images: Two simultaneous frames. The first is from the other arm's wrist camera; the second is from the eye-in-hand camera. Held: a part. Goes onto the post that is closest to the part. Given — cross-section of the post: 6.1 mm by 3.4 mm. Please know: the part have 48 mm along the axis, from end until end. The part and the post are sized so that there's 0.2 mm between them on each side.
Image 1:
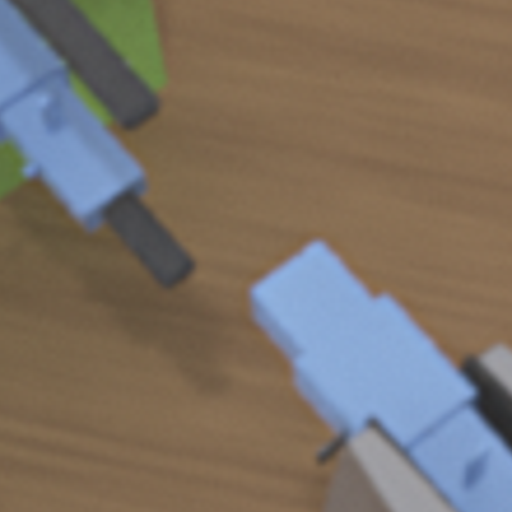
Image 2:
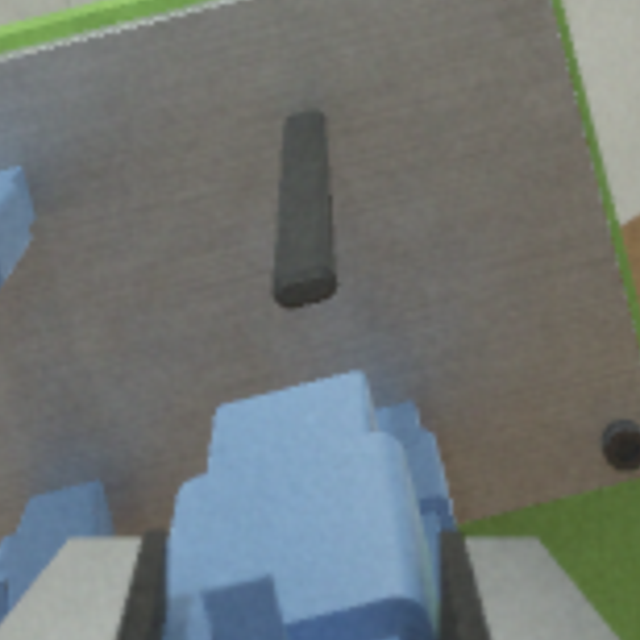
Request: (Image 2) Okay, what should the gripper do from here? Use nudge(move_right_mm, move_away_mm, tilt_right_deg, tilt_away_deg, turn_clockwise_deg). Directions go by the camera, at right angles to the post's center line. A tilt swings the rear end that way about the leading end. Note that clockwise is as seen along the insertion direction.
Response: nudge(0.2, 0.0, 0, 0, 0)
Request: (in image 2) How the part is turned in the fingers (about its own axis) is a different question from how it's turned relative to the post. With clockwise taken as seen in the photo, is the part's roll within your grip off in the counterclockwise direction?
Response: Yes
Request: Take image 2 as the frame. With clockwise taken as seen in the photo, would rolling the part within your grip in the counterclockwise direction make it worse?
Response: Yes
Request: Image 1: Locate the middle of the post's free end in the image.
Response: (145, 118)
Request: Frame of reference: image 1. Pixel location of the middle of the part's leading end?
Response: (286, 278)
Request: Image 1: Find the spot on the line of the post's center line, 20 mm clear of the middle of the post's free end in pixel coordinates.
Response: (245, 230)
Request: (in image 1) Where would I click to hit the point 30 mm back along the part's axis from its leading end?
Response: (447, 459)
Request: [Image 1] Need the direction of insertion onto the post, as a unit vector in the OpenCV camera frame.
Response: [-0.64, -0.72, 0.26]
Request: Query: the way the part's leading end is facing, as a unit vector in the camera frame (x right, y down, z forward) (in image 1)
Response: [-0.64, -0.72, 0.26]
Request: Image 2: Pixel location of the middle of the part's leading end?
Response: (302, 442)
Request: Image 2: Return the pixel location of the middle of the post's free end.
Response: (304, 290)
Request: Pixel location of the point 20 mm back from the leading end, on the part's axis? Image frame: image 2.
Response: (302, 626)
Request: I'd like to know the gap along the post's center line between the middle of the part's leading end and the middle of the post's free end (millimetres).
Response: 28.2 mm
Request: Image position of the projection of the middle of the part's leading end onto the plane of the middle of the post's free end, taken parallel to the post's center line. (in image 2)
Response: (303, 291)
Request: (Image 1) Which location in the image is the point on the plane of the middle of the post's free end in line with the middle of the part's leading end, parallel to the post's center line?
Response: (144, 118)
